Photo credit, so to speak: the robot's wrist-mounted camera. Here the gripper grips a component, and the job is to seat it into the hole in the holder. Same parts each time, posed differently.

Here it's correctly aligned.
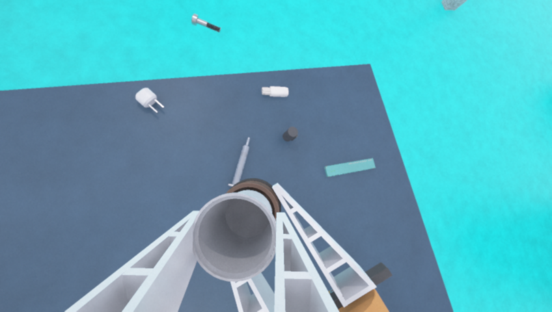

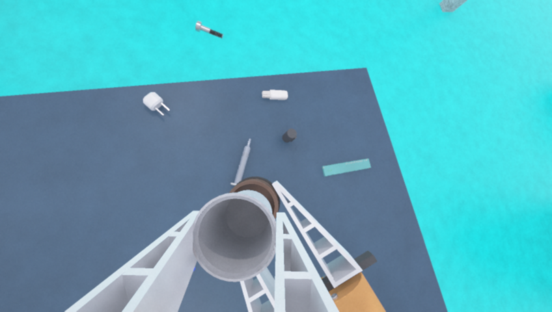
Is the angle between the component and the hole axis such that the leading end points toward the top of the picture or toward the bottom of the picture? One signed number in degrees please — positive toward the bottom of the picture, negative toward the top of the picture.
0
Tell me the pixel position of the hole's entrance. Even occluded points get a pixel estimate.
(251, 207)
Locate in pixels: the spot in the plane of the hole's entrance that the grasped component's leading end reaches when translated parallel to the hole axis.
(252, 207)

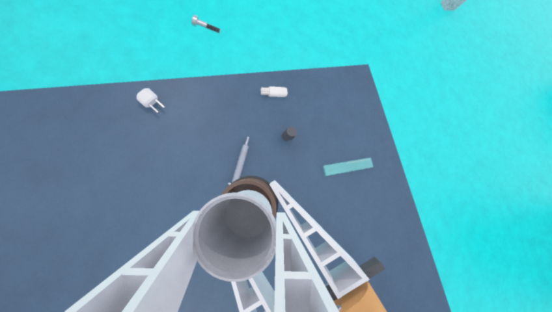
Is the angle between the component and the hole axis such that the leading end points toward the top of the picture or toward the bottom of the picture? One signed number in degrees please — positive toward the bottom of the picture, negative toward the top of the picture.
0
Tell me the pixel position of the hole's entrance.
(246, 209)
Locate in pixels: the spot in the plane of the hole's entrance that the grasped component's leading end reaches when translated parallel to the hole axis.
(249, 211)

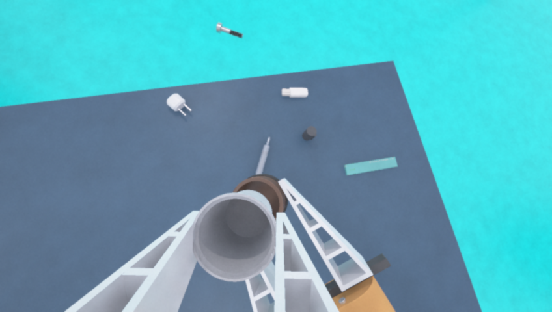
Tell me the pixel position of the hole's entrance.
(256, 204)
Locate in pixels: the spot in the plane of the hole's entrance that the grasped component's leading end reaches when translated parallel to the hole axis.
(255, 207)

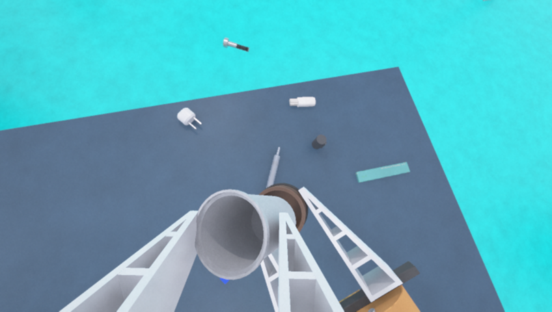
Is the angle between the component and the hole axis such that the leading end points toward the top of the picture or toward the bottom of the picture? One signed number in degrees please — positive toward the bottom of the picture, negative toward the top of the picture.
+4
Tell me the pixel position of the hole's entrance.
(277, 214)
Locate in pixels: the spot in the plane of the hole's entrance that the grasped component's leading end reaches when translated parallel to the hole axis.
(277, 214)

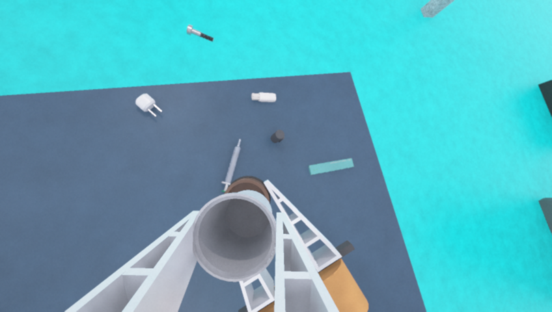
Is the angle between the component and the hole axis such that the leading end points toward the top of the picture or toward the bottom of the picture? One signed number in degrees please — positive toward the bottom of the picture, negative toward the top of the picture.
0
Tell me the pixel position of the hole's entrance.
(245, 202)
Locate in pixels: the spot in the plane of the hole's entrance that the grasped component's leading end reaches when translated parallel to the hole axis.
(252, 201)

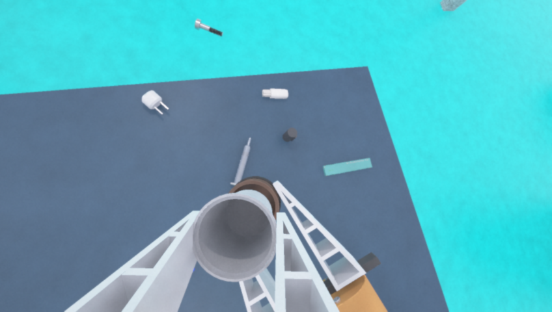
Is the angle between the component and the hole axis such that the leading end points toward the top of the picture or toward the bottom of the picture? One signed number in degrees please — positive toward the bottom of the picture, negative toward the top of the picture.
0
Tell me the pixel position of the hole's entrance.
(251, 207)
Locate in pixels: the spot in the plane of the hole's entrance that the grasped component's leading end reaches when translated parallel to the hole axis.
(251, 208)
